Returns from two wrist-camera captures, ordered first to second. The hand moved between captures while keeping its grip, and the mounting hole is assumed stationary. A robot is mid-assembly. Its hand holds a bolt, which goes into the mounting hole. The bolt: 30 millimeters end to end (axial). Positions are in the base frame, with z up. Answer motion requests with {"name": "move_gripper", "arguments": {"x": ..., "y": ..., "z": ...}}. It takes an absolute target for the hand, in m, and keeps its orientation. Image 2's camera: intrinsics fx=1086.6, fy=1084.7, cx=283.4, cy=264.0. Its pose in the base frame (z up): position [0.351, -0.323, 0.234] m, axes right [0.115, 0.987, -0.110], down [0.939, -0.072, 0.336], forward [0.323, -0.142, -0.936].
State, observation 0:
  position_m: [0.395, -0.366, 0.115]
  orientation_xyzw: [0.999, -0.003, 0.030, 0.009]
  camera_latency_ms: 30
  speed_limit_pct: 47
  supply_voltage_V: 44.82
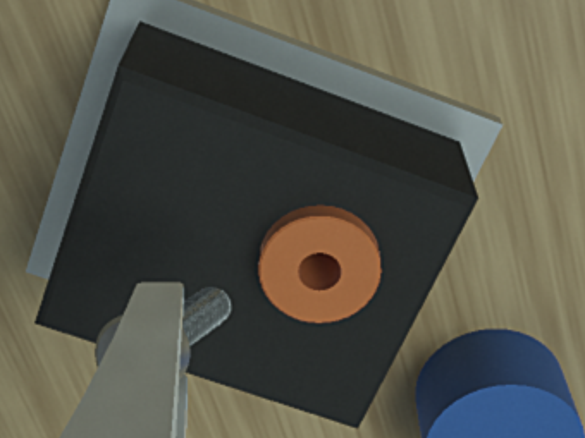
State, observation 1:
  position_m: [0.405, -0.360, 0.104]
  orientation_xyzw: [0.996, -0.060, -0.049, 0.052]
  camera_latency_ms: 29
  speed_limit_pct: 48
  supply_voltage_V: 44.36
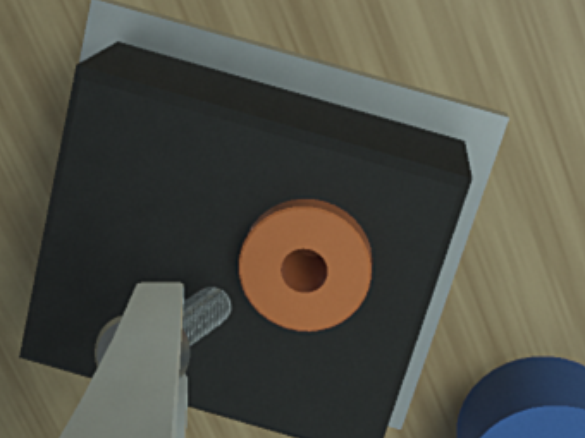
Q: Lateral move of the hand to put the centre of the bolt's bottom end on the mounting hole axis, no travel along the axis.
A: {"name": "move_gripper", "arguments": {"x": 0.404, "y": -0.347, "z": 0.104}}

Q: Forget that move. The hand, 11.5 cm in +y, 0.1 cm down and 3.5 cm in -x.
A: {"name": "move_gripper", "arguments": {"x": 0.370, "y": -0.245, "z": 0.103}}
